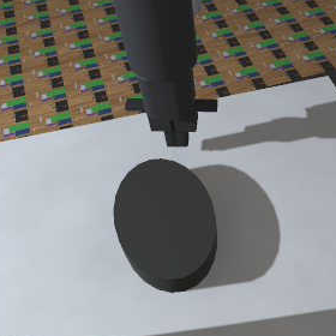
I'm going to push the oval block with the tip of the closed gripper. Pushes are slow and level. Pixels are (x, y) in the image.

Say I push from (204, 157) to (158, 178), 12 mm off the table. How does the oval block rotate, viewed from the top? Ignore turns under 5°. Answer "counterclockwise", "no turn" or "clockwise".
counterclockwise

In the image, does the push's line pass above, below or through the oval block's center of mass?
Above it

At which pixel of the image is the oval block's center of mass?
(166, 220)

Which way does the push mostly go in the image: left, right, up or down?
left
